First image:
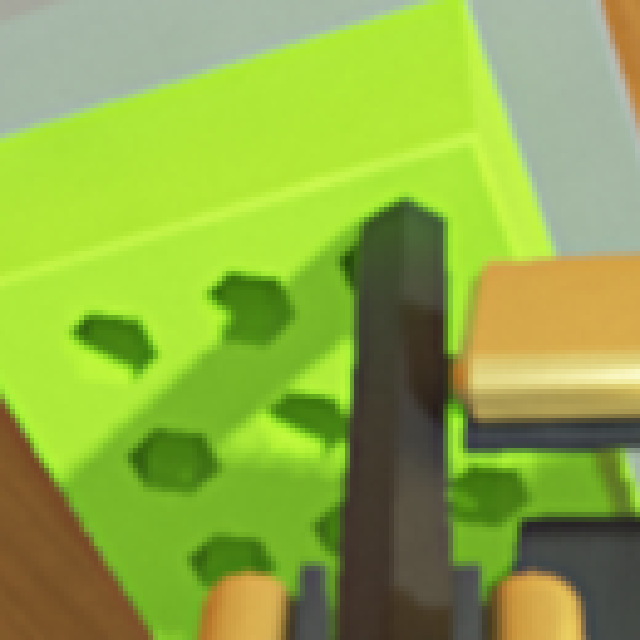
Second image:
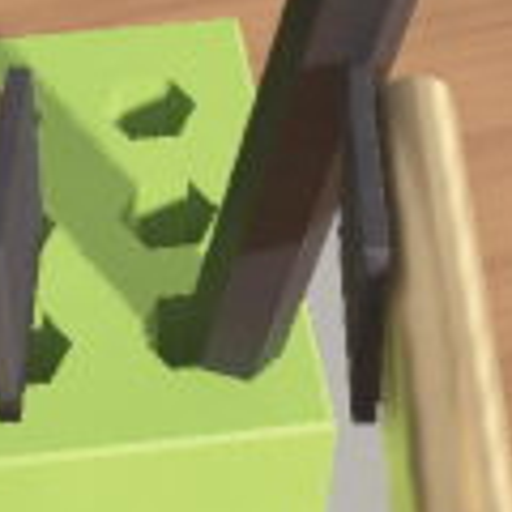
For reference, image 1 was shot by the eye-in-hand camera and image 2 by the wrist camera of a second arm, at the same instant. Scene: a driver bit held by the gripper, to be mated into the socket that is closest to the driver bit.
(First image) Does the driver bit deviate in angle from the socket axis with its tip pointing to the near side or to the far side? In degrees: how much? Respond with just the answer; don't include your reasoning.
Far side, 10°
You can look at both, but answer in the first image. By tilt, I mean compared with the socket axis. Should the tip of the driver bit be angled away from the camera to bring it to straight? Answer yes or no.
no
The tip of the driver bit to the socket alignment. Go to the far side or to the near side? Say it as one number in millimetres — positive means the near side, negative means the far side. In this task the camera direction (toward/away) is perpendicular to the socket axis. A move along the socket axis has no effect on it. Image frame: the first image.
-3.9
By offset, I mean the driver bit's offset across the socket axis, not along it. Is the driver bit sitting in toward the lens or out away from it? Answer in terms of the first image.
in
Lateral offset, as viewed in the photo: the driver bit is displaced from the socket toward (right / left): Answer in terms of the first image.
Right
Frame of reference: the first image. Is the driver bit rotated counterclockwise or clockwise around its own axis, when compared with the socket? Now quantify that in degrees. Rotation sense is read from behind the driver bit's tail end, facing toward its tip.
Clockwise, 18°
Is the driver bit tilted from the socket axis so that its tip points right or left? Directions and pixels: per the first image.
Right
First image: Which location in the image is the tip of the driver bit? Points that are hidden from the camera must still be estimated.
(405, 238)
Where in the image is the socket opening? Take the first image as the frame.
(388, 267)
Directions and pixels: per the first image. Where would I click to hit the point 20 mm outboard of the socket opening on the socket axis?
(394, 400)
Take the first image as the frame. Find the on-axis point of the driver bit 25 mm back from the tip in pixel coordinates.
(401, 365)
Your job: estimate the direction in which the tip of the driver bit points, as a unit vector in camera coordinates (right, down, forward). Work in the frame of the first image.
[0.00, -0.57, 0.82]
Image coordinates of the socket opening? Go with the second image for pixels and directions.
(190, 330)
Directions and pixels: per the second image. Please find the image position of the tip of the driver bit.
(230, 345)
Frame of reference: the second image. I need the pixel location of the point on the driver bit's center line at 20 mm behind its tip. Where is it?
(281, 200)
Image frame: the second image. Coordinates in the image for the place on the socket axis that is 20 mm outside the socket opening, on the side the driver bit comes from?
(193, 185)
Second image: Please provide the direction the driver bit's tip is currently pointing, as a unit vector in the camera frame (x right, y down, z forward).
[-0.21, 0.70, 0.68]
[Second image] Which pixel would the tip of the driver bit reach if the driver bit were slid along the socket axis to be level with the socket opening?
(230, 350)
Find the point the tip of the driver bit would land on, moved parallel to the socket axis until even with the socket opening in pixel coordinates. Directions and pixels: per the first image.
(405, 232)
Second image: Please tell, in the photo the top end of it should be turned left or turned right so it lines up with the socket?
left
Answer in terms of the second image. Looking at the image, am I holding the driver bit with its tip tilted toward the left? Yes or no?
Yes
